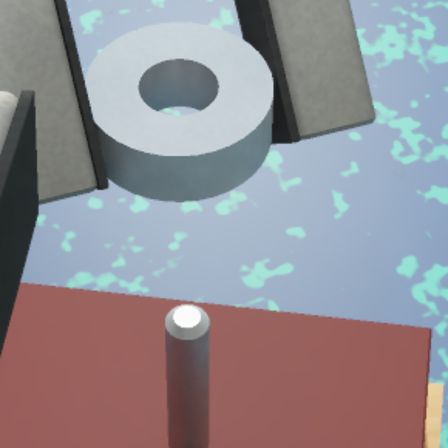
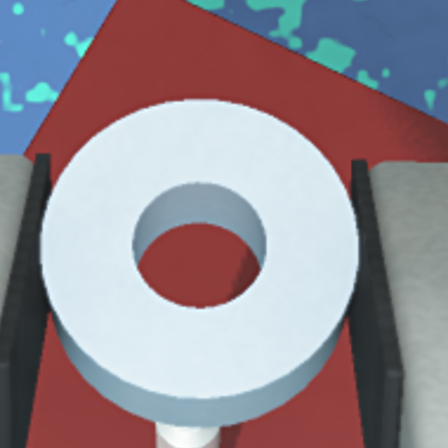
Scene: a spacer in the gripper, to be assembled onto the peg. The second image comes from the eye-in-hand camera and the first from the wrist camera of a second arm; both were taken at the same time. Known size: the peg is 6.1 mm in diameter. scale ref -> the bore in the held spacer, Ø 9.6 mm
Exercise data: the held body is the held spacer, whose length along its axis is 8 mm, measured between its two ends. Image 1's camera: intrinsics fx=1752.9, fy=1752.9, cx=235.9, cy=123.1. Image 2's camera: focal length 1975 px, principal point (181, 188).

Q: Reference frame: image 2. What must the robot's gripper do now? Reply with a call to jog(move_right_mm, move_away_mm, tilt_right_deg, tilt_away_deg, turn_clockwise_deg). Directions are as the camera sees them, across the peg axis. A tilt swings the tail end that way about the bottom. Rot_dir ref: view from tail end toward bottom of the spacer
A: jog(-0.7, 0.0, 0, 0, 0)
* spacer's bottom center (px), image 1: (179, 134)
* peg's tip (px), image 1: (187, 316)
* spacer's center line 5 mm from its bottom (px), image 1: (179, 105)
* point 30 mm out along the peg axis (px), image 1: (185, 168)
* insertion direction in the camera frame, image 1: [-0.01, 0.70, 0.72]
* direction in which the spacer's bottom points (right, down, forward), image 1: [-0.01, 0.70, 0.72]
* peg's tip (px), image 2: (188, 413)
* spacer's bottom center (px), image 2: (198, 282)
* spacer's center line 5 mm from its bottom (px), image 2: (199, 259)
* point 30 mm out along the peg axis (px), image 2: (189, 309)
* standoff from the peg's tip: 36.4 mm
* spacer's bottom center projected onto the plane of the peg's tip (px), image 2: (196, 413)
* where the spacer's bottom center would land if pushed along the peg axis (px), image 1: (182, 318)
